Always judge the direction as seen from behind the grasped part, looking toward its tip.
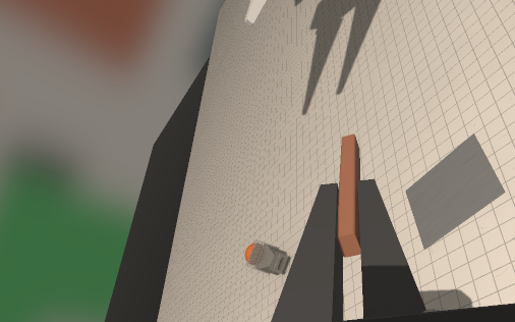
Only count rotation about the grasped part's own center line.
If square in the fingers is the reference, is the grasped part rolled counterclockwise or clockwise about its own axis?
counterclockwise
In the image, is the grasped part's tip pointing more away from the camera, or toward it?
away
